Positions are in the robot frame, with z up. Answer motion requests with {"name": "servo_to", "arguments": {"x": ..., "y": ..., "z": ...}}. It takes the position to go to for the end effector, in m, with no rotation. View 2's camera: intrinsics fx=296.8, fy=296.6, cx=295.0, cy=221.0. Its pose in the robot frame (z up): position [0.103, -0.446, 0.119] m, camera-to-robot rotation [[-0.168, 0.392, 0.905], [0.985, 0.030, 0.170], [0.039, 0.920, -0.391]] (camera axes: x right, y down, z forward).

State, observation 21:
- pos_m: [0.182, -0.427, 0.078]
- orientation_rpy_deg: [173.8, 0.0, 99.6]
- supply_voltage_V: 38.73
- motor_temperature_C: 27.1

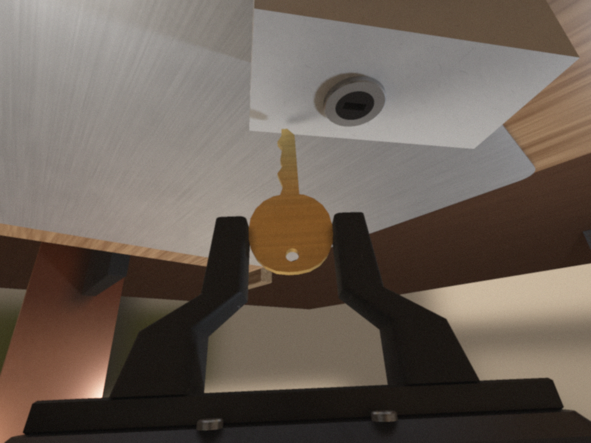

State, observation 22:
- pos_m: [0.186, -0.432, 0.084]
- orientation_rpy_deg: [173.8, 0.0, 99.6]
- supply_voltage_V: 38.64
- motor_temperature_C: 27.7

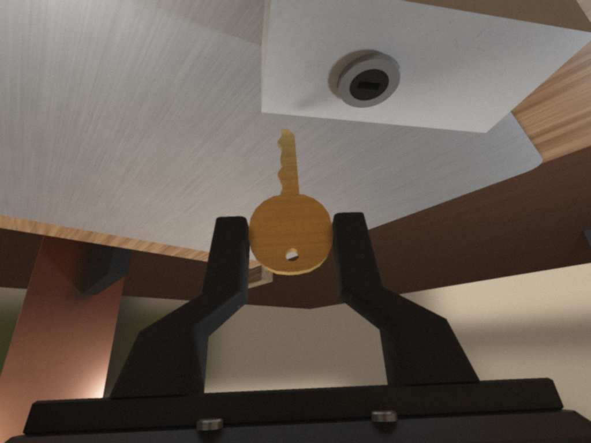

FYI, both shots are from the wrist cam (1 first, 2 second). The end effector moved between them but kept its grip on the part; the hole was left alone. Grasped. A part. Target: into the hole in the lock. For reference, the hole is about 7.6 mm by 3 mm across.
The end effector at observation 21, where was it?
[0.182, -0.427, 0.078]
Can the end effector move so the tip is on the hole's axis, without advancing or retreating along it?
{"name": "servo_to", "arguments": {"x": 0.169, "y": -0.405, "z": 0.084}}
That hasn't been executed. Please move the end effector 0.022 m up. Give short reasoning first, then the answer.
Now at [0.186, -0.432, 0.084]
Move by [0.000, 0.000, 0.022]
x: 0.186 + 0.000 = 0.186
y: -0.432 + 0.000 = -0.432
z: 0.084 + 0.022 = 0.106
Answer: {"name": "servo_to", "arguments": {"x": 0.186, "y": -0.432, "z": 0.106}}
